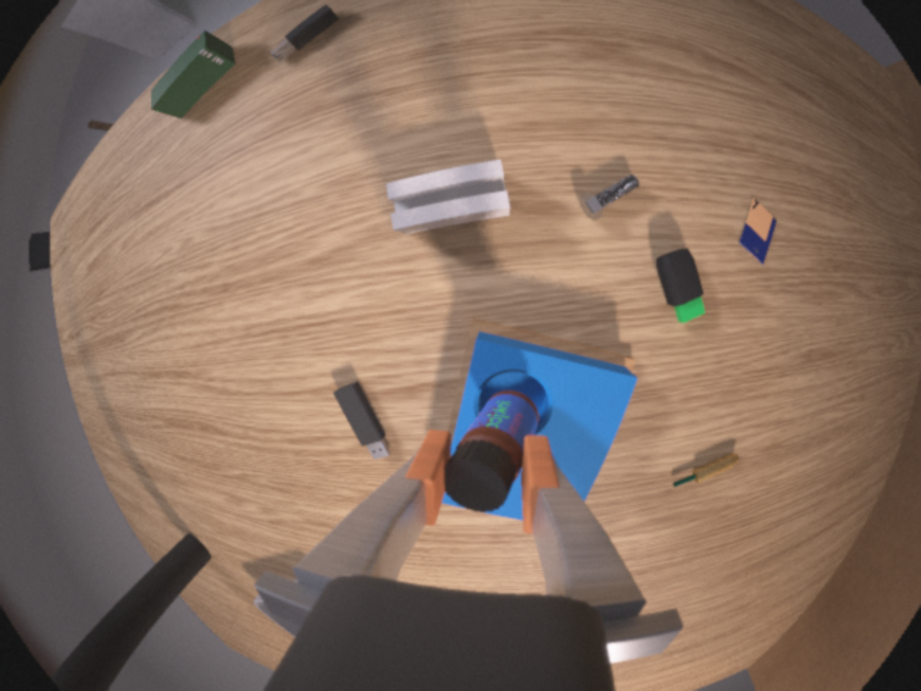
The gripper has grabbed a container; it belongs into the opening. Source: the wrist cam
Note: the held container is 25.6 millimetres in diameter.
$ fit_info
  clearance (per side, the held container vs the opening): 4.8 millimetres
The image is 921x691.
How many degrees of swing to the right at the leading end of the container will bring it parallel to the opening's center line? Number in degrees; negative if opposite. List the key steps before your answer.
Leading end at (512, 413)
50 mm back along its center line: (476, 480)
If it were straight, that would be at (514, 476)
The difference has a component of 38.8 px to the left
At about 2.93 px/mm, that's 38.8 / 2.93 = 13.2 mm
Its back end leans asin(13.2 / 50) = 15° that way, so its leading end points to the right
Answer: -15

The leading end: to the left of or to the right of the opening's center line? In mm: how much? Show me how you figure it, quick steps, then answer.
Leading end at (512, 413), opening at (513, 407)
Gap along the axis ≈ 7.2 mm
Pushed straight in, it lands at (512, 407)
Its miss has a component of 0.7 px to the left
Scale that way ≈ 2.03 px/mm
Offset = 0.7 / 2.03 = 0.3 mm
Answer: left, 0.3 mm

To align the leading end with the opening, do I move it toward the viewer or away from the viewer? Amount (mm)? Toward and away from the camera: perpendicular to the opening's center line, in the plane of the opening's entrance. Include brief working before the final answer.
Leading end at (512, 413), opening at (513, 407)
Gap along the axis ≈ 7.2 mm
Pushed straight in, it lands at (512, 407)
Its miss has a component of 0.1 px toward the viewer
Scale that way ≈ 1.85 px/mm
Offset = 0.1 / 1.85 = 0.1 mm
Answer: away, 0.1 mm

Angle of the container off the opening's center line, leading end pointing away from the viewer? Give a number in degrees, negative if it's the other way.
-4

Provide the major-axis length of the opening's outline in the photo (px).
71 px

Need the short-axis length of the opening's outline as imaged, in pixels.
64 px

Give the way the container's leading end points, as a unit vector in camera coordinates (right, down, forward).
[0.38, -0.30, 0.87]

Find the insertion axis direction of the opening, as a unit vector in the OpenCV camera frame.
[0.13, -0.23, 0.96]
